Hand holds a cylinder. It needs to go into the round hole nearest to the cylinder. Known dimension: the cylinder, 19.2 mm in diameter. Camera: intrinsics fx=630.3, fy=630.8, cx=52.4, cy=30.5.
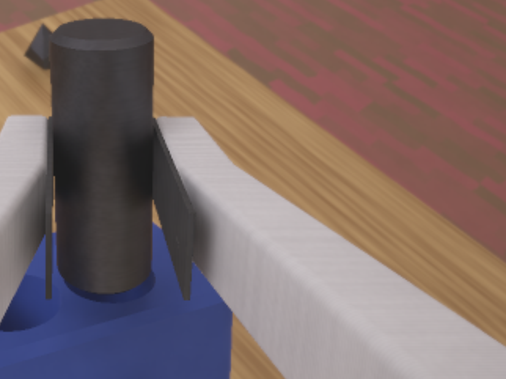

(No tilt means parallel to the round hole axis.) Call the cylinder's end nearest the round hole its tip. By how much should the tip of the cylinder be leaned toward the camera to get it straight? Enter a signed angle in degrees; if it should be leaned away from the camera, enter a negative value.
5°

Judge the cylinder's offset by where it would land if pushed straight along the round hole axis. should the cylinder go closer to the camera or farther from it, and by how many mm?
farther from the camera, 7.5 mm

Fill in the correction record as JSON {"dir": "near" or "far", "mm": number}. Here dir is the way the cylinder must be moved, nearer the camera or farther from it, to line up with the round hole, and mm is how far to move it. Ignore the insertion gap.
{"dir": "far", "mm": 7.5}

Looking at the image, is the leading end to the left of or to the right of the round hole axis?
Left
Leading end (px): (104, 268)
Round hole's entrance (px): (109, 276)
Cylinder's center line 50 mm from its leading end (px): (101, 30)
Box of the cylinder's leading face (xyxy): [64, 245, 144, 294]
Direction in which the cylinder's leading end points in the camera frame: [0.03, 0.97, 0.25]
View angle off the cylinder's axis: 55°
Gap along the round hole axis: 6.0 mm
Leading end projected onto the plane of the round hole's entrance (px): (104, 295)
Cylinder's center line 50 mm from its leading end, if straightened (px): (103, 25)
